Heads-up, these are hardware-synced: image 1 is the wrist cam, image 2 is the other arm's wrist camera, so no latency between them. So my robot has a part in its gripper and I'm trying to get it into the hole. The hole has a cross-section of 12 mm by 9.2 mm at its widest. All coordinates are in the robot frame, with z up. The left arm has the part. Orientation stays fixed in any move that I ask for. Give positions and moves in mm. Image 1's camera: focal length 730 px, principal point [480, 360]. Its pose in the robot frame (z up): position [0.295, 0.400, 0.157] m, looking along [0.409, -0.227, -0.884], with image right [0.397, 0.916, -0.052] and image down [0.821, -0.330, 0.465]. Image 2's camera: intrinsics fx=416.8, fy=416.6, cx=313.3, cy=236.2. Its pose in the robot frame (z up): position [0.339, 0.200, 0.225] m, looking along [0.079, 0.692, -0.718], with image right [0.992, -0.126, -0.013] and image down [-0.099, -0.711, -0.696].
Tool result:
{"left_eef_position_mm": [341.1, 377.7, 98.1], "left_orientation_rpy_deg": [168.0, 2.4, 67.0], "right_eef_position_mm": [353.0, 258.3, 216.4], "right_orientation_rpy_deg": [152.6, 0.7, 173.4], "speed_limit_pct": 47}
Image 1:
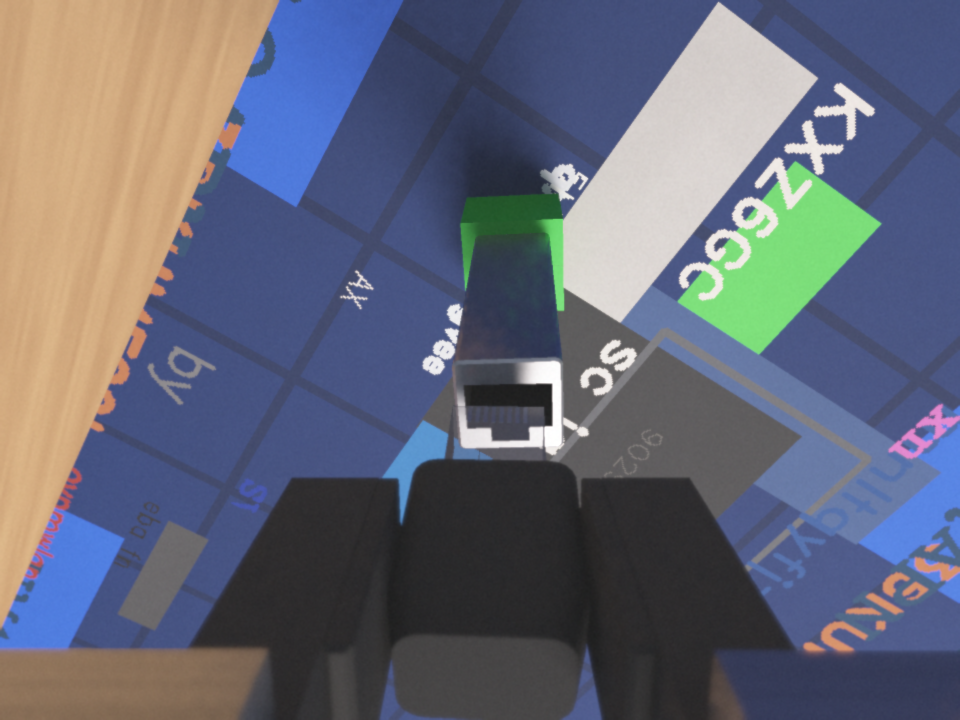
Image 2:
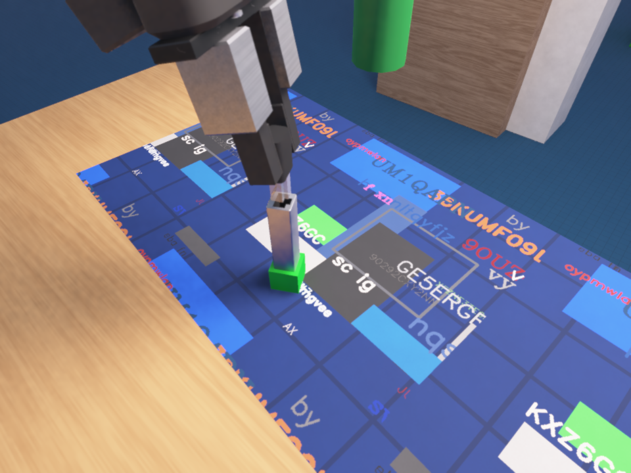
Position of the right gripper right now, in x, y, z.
[353.0, 258.3, 216.4]
